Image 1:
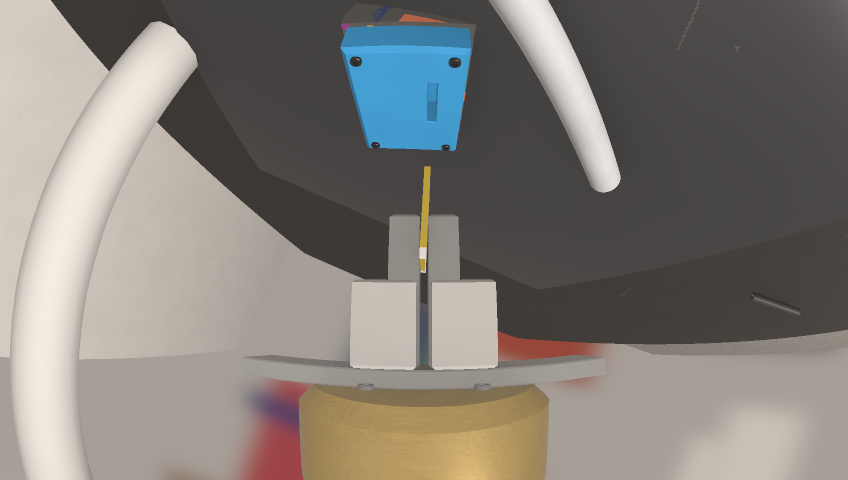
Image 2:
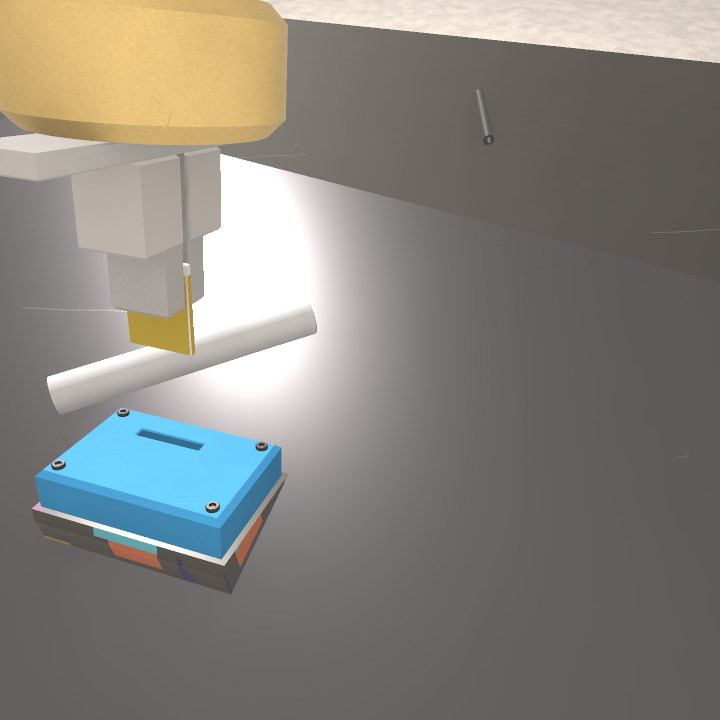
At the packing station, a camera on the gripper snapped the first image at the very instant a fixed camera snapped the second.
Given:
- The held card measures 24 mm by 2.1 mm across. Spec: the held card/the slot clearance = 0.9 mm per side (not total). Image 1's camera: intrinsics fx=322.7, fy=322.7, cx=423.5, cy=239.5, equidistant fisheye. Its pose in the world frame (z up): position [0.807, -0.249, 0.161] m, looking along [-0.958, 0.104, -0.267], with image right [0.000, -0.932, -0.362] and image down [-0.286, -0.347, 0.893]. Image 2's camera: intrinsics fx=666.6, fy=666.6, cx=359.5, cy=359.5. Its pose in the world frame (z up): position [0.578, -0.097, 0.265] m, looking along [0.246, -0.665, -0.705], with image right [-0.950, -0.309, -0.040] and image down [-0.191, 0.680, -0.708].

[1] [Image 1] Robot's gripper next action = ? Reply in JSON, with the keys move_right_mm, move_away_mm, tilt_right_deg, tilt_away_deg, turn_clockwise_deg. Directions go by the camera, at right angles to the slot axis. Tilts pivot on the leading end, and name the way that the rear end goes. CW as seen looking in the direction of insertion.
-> {"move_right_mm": 0.1, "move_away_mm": -0.4, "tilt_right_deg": 0, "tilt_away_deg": 0, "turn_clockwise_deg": 0}

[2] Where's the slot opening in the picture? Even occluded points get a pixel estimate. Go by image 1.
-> x=431, y=104

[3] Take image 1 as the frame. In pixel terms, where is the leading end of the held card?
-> x=427, y=181

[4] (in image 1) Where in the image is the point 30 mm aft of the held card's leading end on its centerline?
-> x=423, y=260

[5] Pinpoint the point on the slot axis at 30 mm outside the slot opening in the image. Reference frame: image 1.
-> x=428, y=163

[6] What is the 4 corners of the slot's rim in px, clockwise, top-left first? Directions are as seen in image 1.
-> x=427, y=83, x=437, y=83, x=435, y=122, x=426, y=121

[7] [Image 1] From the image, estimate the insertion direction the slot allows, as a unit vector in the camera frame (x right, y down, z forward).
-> [0.05, -0.96, 0.29]

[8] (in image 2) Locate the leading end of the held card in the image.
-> x=162, y=348

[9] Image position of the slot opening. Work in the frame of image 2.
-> x=169, y=439

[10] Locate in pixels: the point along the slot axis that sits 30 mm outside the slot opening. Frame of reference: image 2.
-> x=163, y=367

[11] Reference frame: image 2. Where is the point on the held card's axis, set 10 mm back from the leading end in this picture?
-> x=160, y=321

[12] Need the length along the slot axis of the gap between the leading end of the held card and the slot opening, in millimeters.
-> 38 mm

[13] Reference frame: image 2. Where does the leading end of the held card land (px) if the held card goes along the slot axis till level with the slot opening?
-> x=170, y=439

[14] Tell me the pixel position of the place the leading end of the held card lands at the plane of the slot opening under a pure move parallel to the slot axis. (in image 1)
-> x=431, y=104

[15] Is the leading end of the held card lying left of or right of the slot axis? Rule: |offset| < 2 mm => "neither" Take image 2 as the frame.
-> neither
